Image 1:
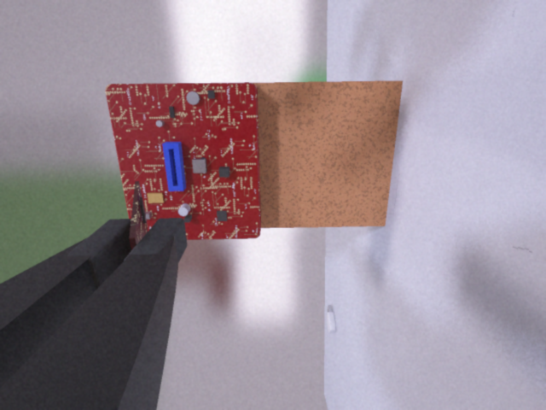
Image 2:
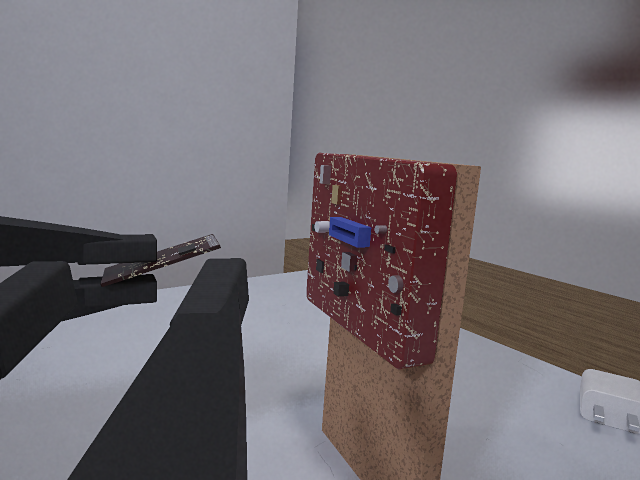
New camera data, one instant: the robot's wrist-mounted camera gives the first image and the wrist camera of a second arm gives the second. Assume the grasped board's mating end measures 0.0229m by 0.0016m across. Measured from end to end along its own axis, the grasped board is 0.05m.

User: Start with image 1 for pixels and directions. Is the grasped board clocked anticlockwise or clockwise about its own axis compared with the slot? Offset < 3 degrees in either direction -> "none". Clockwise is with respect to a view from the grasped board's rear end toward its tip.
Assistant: none
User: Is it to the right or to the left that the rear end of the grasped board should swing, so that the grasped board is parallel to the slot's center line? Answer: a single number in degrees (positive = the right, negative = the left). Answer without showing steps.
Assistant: -19
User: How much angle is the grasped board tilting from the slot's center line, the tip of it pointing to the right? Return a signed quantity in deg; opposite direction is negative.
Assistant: -19
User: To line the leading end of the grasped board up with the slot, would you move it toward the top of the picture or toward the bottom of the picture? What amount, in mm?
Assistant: 2 mm up
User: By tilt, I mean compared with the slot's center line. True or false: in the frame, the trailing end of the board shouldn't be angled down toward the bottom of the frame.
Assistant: True
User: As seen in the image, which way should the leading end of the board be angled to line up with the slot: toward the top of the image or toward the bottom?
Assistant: bottom
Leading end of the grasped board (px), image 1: (141, 204)
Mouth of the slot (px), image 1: (173, 167)
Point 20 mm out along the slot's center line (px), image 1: (163, 176)
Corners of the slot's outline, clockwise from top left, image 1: (168, 148), (173, 148), (178, 186), (173, 186)
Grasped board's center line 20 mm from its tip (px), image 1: (140, 225)
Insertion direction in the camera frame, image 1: [-0.02, -0.35, 0.94]
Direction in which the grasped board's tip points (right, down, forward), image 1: [-0.34, -0.41, 0.85]
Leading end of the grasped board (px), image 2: (216, 240)
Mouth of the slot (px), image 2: (342, 231)
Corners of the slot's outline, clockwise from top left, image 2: (332, 224), (355, 233), (354, 239), (331, 230)
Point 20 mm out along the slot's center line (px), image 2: (307, 232)
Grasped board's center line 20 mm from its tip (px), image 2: (172, 254)
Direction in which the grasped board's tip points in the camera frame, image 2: [0.91, -0.31, 0.28]
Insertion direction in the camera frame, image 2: [0.89, -0.02, 0.45]
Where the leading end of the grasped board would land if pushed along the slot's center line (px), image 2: (340, 237)
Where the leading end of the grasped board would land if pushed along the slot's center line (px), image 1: (178, 170)
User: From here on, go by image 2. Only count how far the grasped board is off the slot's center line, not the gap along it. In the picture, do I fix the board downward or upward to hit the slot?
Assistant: Fix it upward in the picture.
